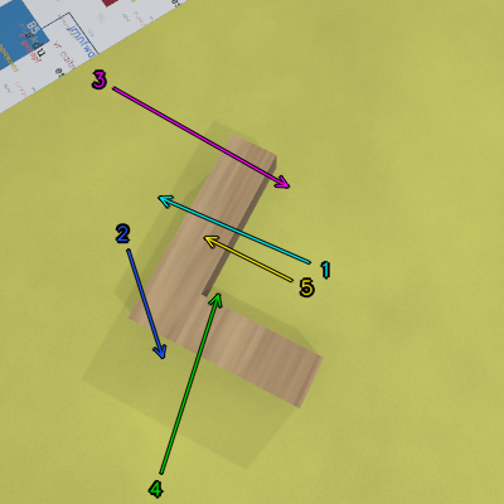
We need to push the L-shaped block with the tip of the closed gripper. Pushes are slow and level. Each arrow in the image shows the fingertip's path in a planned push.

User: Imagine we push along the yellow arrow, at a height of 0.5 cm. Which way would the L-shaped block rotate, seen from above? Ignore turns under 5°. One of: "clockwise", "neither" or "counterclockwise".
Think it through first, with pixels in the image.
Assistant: The push goes from (291, 280) to (206, 237).
In the image, it goes mostly left.
The center of mass is at (223, 279).
The push's line passes above the center of mass.
Pushing left, above the center of mass, turns it counterclockwise.
Answer: counterclockwise
